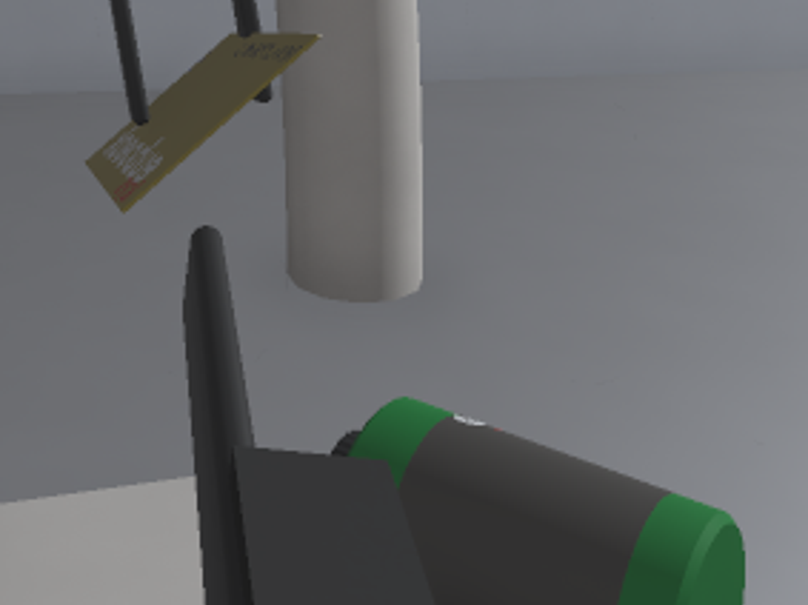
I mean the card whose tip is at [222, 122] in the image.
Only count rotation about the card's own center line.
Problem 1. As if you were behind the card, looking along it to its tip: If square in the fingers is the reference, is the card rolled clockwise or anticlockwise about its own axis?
clockwise
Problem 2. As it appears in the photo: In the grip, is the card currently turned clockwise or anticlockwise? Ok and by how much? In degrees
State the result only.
anticlockwise, 31°
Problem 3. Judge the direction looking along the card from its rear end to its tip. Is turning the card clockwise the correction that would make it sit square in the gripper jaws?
no
